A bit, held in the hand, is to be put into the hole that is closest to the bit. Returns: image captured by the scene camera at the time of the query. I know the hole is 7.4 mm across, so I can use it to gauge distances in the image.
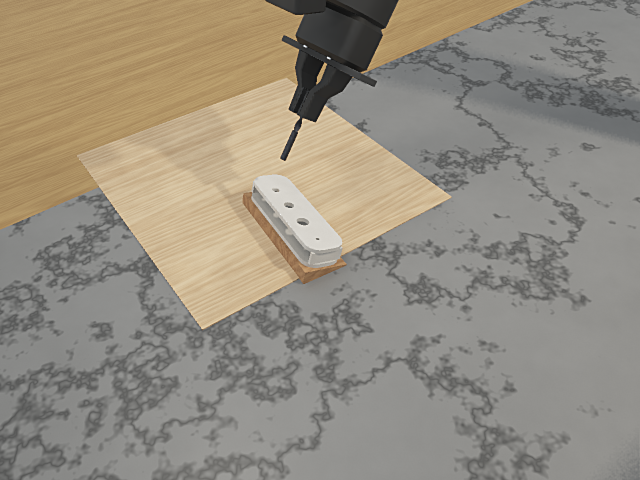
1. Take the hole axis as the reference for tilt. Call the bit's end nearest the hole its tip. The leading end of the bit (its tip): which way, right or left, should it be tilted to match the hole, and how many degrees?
Right, 12.9°
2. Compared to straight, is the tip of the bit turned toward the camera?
Yes
